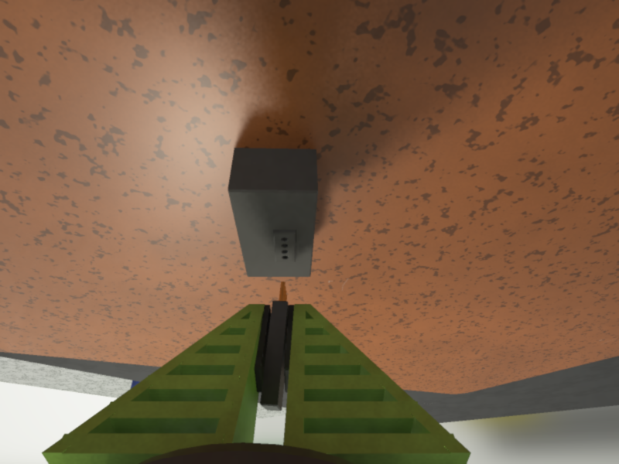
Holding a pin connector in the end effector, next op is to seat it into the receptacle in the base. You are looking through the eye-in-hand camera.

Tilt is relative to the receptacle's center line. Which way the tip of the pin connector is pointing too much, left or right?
It points too much to the right.
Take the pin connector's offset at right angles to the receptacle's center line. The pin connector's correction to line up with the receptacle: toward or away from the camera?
Toward
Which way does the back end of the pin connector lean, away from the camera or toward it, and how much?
Away from the camera, 4.2 degrees.
